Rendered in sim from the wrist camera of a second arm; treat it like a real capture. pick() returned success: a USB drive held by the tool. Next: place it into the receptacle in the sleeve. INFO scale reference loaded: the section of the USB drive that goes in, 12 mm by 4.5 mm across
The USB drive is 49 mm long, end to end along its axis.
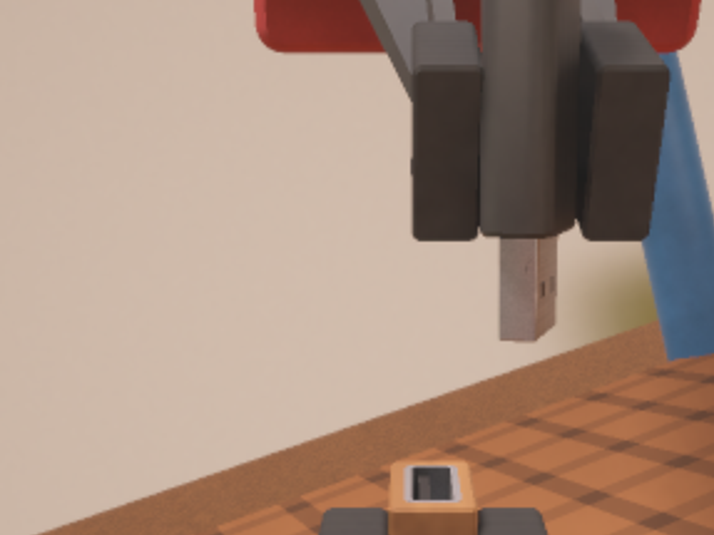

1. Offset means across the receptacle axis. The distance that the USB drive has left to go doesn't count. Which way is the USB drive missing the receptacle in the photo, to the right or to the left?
It's missing it to the right.
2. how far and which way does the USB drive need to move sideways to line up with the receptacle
11.2 mm left
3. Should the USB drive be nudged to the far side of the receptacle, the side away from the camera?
No
